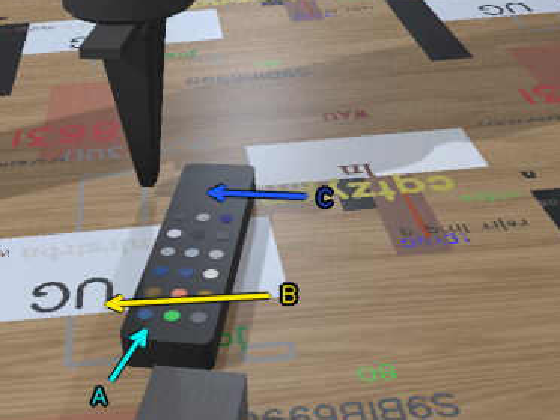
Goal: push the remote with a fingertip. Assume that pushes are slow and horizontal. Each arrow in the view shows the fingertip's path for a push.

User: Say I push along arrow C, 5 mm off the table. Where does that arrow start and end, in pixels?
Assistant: From (304, 196) to (210, 192)

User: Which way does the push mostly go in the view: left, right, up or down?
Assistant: left

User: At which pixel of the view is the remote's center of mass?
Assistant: (197, 253)

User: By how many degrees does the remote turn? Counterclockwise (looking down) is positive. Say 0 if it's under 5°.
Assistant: 17
